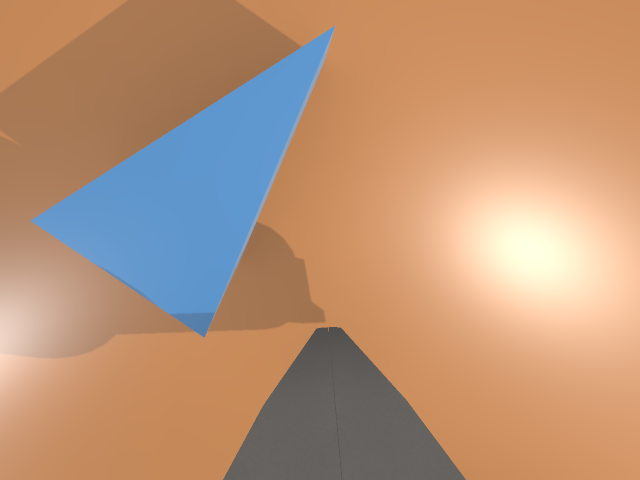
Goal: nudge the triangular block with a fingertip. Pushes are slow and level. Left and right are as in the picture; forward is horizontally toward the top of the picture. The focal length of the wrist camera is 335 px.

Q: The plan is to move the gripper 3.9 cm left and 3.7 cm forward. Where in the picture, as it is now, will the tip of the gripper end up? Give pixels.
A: (208, 238)

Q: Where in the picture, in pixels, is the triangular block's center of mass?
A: (212, 188)

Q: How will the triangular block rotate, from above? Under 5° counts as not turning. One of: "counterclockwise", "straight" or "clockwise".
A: clockwise
